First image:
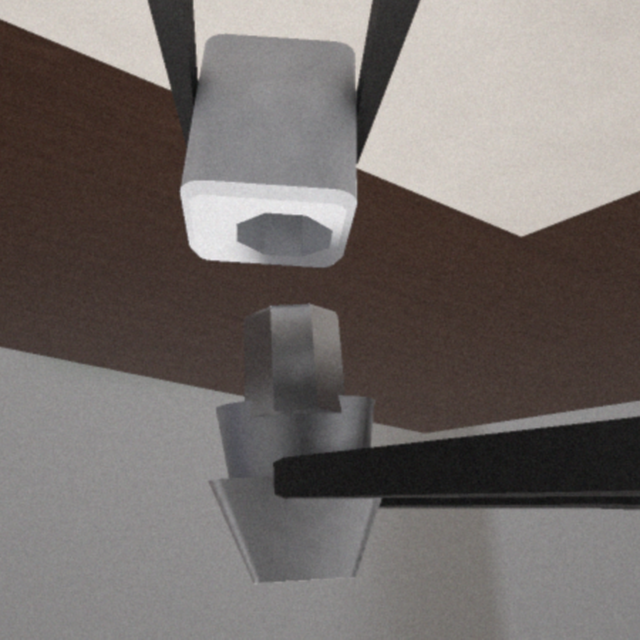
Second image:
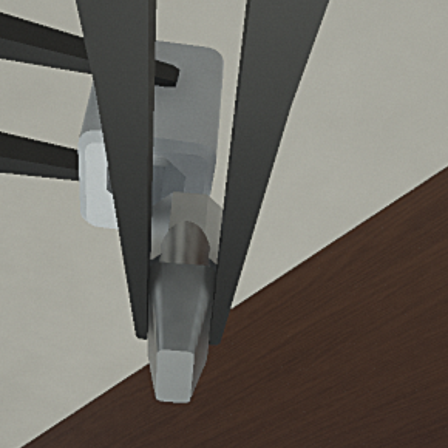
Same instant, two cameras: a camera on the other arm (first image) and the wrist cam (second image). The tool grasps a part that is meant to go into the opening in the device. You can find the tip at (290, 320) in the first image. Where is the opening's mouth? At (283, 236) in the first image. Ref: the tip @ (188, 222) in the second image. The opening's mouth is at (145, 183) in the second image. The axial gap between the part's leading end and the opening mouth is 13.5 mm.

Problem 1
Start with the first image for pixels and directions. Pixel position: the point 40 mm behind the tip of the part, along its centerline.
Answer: (302, 545)

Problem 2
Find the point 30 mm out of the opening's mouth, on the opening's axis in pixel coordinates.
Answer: (274, 387)

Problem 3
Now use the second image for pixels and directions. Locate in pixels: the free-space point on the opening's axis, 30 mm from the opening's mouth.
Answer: (131, 278)

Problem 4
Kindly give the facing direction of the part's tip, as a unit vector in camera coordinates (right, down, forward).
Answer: [0.07, -0.75, 0.65]

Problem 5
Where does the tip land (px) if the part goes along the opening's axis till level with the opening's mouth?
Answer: (192, 181)

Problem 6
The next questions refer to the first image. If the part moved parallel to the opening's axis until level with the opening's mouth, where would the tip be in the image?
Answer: (293, 260)

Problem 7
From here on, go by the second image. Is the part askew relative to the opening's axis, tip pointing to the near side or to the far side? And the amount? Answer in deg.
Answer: far side, 6°

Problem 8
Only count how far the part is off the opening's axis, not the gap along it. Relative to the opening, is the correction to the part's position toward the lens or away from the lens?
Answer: Away from the lens

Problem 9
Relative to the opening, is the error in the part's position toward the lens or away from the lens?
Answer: Toward the lens

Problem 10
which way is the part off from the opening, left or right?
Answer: right

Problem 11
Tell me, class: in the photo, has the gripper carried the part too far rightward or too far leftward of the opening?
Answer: It has carried it too far rightward.

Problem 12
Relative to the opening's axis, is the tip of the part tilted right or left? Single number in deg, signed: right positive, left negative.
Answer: 0

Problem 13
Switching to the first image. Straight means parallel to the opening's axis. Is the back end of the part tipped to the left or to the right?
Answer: right

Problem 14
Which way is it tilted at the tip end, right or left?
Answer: left
